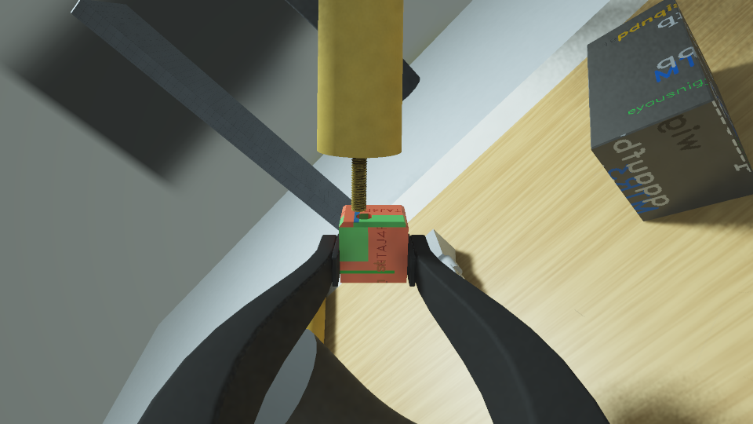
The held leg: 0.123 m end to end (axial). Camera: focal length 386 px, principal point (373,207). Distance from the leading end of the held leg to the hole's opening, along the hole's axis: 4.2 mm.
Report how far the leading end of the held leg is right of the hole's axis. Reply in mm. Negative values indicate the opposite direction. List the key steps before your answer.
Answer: Tip at (358,209), hole at (364,216)
Gap along the axis ≈ 4.2 mm
Pushed straight in, it lands at (358,219)
Its miss has a component of 5.5 px left
Scale that way ≈ 2.56 px/mm
Offset = 5.5 / 2.56 = 2.1 mm
Answer: -2.1
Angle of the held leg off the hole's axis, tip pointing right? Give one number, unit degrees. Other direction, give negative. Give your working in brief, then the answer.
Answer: Tip at (358,209)
50 mm back along its center line: (360,70)
If it were straight, that would be at (356,70)
The difference has a component of 3.6 px right
At about 2.95 px/mm, that's 3.6 / 2.95 = 1.2 mm
Its back end leans asin(1.2 / 50) = 1° that way, so its tip points left
Answer: -1
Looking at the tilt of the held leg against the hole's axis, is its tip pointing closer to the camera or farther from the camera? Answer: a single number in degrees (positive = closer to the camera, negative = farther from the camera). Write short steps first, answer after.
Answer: If it were straight, the held leg would be seen about 69° from end-on
It's seen about 71° from end-on
Its back end leans 71 - 69 = 2° farther from the camera, so its tip points closer to the camera
Answer: +2
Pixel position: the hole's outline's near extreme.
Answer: (364,219)
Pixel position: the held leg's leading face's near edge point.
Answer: (358,212)
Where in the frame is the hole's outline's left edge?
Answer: (356,216)
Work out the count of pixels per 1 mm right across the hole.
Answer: 2.5
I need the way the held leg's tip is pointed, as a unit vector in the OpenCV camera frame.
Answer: [-0.02, 0.95, 0.31]
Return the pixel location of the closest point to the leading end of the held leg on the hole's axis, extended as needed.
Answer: (364,206)
